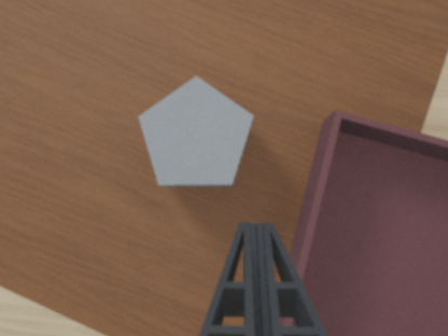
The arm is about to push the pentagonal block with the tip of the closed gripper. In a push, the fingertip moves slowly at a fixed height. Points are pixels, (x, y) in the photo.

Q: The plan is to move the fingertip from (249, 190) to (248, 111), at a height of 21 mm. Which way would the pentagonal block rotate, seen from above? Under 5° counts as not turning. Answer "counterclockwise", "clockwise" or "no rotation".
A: counterclockwise
